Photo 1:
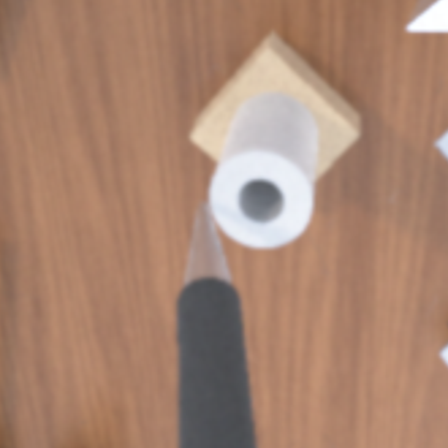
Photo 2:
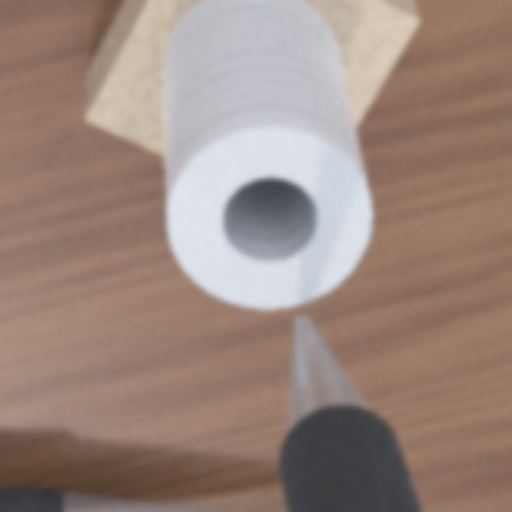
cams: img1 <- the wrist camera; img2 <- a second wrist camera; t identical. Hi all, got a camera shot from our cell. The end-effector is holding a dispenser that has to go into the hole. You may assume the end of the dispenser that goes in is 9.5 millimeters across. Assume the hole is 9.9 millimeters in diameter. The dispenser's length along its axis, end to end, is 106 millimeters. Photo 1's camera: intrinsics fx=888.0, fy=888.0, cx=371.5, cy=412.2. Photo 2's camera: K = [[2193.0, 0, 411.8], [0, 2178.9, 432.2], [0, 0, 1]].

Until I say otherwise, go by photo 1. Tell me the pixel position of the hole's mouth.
[261, 201]
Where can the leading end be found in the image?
[203, 205]
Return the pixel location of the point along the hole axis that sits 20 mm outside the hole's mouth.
[252, 244]
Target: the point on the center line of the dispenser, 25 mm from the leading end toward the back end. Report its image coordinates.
[207, 270]
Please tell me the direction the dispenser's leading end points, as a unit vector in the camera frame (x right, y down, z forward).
[-0.17, -0.65, 0.74]
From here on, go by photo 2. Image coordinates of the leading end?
[302, 323]
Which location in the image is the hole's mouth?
[270, 220]
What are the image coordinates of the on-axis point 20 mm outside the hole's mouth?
[281, 316]
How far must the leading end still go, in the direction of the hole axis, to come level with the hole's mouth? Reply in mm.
2.2 mm
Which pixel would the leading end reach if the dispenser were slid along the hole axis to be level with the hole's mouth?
[300, 313]
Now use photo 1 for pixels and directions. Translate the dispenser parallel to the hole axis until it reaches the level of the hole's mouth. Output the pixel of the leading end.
[204, 201]
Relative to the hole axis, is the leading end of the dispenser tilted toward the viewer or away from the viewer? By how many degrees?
1° toward
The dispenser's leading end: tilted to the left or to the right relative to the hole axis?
left
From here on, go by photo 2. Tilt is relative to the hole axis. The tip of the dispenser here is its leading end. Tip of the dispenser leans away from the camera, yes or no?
Yes
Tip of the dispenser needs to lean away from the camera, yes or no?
No
